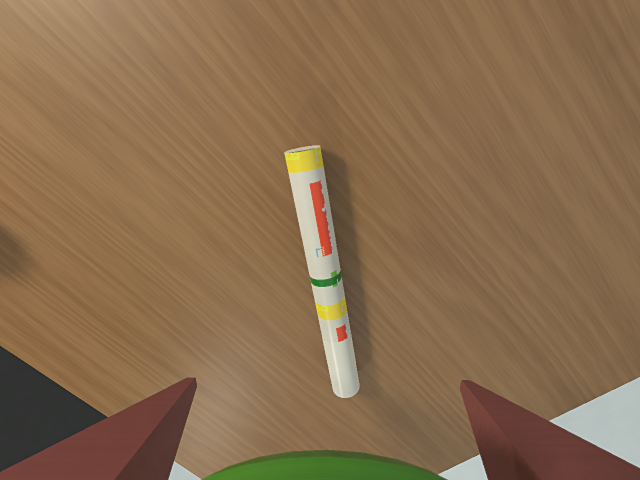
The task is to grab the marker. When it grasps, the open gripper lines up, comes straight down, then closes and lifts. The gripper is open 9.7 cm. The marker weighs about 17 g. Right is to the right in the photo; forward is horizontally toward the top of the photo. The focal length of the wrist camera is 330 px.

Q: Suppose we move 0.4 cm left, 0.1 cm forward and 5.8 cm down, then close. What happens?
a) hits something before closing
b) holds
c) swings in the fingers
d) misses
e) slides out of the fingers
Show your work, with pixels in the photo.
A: Open fingertips: [228, 295] and [412, 296]
Their height above the table: 0.8 cm
Way in: clear.
The fingers overlap it by 0.8 cm from their tips.
Width at the pads: 1.6 cm
Once gripped, the pads press on it about 10° from head-on.
Weight: about 17 g
Center of mass: [327, 286], 0.6 cm horizontally from the middle of where it's gripped
The pads can hold that.
Answer: b

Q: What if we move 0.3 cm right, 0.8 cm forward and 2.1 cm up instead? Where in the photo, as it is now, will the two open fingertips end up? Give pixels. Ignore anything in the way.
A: [177, 414] and [502, 418]
